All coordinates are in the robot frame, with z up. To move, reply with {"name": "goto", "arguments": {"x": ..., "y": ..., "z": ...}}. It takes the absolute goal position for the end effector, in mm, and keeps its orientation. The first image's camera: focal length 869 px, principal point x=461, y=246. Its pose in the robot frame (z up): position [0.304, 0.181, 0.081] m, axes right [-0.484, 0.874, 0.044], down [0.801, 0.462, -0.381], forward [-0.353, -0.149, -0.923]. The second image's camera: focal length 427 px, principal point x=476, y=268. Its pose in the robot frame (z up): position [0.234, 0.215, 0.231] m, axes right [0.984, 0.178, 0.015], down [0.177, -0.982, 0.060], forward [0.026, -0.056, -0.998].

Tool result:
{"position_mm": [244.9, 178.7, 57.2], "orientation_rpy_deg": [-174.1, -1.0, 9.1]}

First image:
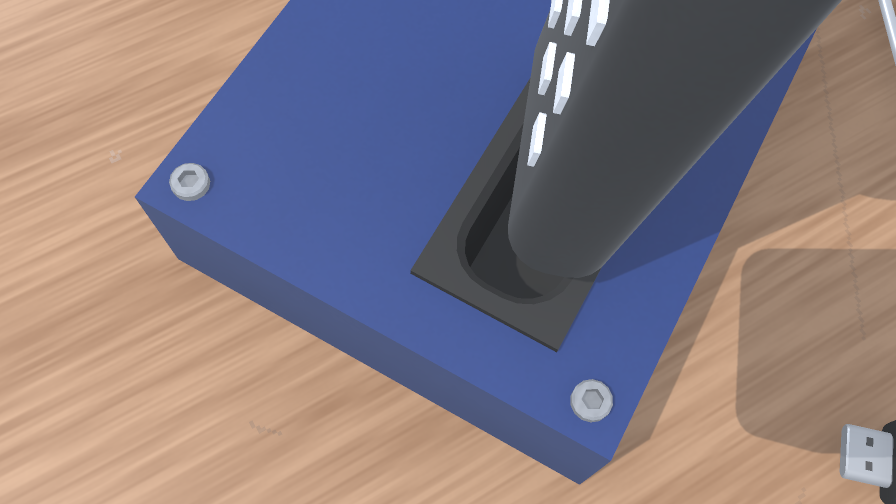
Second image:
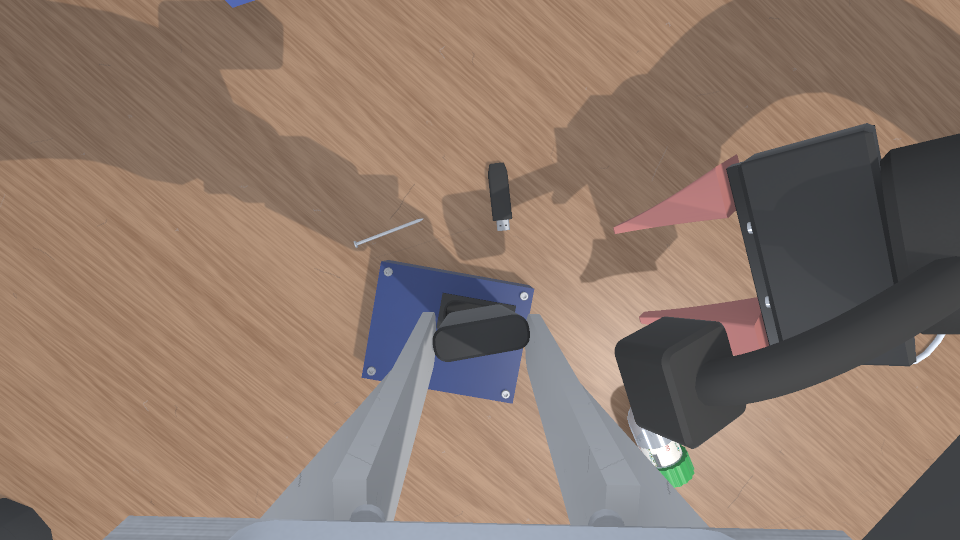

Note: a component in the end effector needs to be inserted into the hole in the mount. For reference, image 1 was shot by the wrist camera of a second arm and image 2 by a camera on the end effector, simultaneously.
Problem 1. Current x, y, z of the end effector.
[244.9, 178.7, 57.2]

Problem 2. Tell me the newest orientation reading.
[-174.1, -1.0, 9.1]

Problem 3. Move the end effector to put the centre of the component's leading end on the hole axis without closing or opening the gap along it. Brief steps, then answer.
Now at [244.9, 178.7, 57.2]
Move by [0.0, -0.1, 0.0]
x: 244.9 + 0.0 = 244.9
y: 178.7 - 0.1 = 178.6
z: 57.2 + 0.0 = 57.2
So: {"name": "goto", "arguments": {"x": 244.9, "y": 178.6, "z": 57.2}}
